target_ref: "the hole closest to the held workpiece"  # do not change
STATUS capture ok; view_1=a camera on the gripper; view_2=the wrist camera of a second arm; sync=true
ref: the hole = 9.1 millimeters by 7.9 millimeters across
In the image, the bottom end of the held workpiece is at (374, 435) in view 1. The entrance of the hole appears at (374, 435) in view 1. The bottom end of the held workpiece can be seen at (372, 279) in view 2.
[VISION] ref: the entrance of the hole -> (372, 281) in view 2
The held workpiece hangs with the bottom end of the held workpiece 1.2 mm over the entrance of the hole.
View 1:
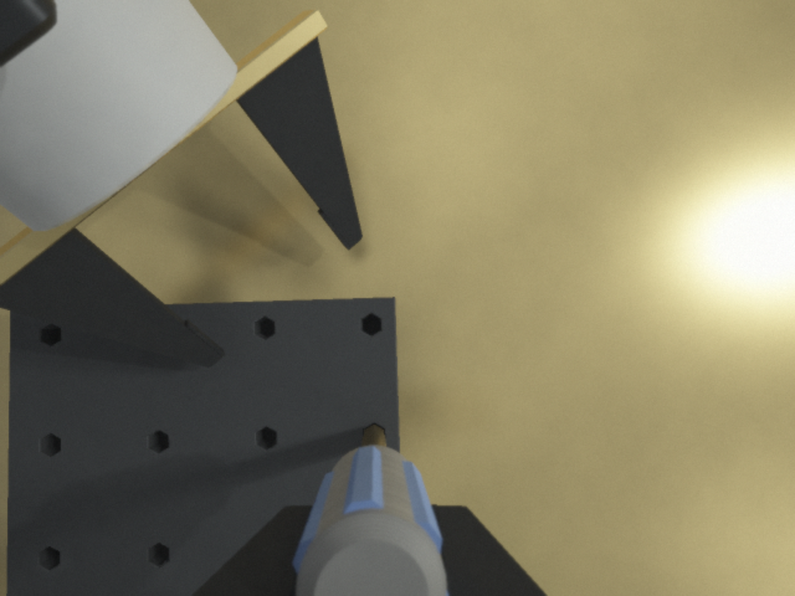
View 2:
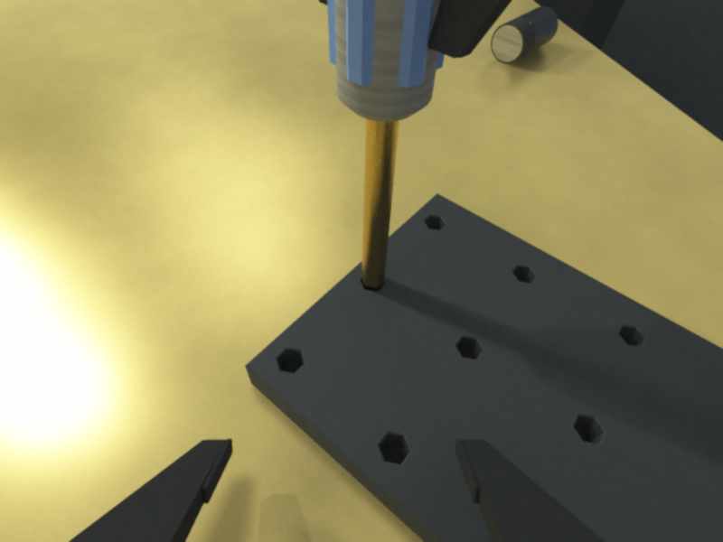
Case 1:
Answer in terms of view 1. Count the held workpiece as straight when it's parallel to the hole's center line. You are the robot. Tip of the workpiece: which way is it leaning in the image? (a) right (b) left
b
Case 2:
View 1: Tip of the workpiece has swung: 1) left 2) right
1
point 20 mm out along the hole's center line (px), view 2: (377, 245)
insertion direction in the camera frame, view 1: [0.00, 0.06, 1.00]
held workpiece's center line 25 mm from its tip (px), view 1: (373, 449)
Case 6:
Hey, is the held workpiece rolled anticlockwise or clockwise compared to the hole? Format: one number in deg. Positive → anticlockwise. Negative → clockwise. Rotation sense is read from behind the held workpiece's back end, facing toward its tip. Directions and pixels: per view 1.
-2
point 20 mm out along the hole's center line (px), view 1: (371, 446)
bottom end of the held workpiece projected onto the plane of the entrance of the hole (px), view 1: (374, 434)
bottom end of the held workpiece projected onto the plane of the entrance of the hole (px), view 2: (372, 281)
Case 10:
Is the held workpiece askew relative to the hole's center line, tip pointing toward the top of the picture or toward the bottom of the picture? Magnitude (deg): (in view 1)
1 deg down
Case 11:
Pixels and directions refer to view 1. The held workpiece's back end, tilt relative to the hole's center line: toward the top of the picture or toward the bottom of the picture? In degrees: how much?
1 deg up
